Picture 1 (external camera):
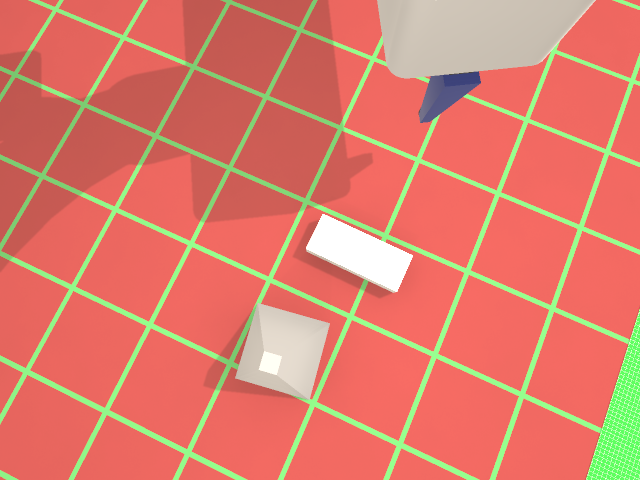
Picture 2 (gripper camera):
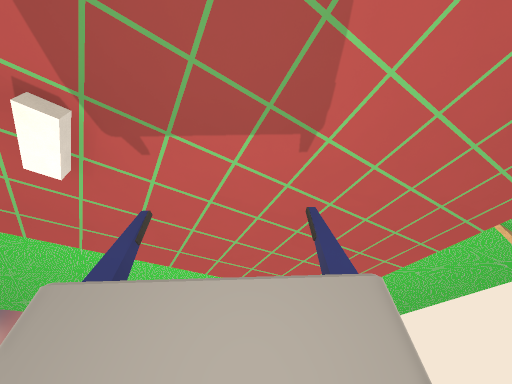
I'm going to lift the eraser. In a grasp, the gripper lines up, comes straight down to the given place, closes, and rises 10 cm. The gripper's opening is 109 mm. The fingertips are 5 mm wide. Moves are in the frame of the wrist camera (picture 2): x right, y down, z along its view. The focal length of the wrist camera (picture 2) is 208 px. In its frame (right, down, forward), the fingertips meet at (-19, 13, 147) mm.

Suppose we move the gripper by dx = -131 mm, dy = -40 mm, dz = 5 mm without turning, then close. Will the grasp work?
Yes.

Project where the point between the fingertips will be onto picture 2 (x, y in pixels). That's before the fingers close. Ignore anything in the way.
(50, 155)

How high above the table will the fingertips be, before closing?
2 mm

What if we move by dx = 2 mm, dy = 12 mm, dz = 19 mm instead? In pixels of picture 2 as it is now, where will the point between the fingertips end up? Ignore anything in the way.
(234, 223)

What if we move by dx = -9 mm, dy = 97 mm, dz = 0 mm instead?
(216, 347)
